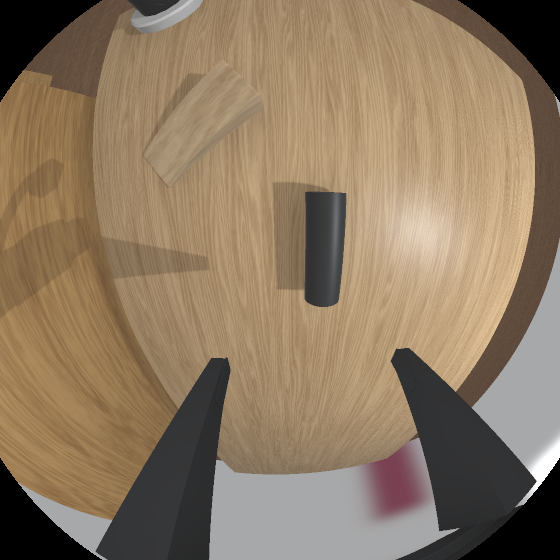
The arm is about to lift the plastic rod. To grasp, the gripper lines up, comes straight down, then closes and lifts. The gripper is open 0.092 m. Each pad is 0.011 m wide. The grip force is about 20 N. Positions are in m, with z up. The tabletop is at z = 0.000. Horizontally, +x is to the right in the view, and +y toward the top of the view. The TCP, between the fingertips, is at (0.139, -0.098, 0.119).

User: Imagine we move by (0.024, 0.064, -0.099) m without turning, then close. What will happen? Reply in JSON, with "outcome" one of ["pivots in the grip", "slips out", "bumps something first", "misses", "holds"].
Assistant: {"outcome": "holds"}

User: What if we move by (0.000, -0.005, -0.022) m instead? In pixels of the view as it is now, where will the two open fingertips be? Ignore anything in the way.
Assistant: (236, 342) and (377, 336)

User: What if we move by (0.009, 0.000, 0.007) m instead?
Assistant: (244, 374) and (410, 360)

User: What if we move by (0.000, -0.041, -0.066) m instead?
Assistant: (249, 339) and (349, 336)

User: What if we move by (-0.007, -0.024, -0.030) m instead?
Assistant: (232, 354) and (358, 350)
